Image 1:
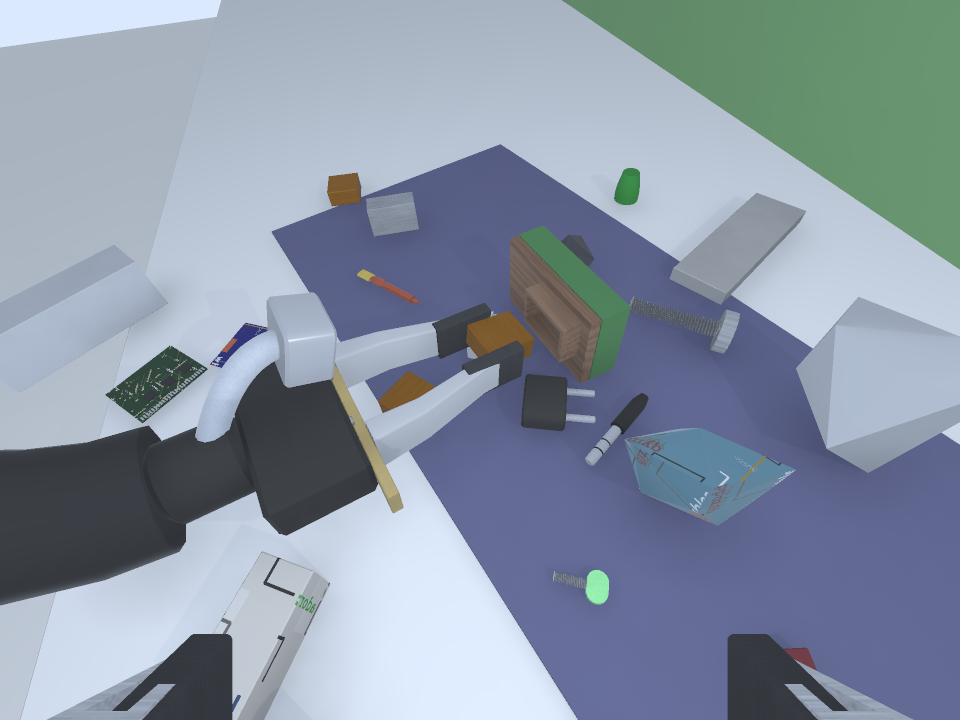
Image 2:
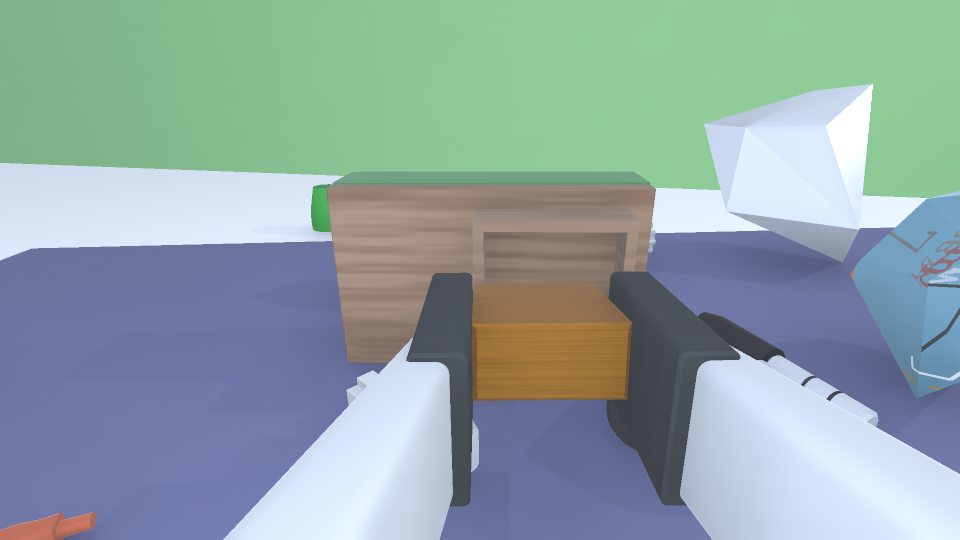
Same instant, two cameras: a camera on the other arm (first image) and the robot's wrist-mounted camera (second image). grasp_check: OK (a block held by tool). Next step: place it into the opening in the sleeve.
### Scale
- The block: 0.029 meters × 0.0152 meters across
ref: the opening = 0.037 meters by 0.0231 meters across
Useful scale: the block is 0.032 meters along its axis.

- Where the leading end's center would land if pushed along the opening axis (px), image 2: [529, 293]
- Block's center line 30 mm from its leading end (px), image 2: [549, 359]
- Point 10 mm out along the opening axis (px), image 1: [528, 331]
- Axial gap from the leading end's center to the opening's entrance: 11.9 mm
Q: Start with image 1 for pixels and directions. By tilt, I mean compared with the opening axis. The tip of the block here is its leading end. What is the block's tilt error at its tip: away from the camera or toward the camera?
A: The tip is off by 9° away from the camera.
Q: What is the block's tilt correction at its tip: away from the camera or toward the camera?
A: The tip needs 9° toward the camera.
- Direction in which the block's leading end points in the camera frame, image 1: [0.85, -0.33, 0.40]
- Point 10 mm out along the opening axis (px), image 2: [556, 288]
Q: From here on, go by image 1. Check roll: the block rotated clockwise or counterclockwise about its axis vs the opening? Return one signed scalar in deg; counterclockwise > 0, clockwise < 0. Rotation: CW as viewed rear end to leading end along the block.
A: 0
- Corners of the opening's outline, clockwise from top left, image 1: [527, 294], [560, 332], [556, 356], [526, 320]
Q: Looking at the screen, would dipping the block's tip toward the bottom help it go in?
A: No
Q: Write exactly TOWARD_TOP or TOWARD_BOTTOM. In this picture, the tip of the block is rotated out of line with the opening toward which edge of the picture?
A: TOWARD_BOTTOM
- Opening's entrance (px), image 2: [552, 273]
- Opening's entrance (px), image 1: [541, 325]
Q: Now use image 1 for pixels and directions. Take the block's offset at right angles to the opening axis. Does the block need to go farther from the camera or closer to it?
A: Closer to the camera, by 8.1 mm.
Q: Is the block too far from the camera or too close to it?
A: Too far from the camera, by 8.1 mm.
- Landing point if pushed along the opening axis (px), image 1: [536, 325]
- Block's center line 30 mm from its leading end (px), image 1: [480, 347]
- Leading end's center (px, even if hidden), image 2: [532, 312]
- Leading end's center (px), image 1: [520, 332]
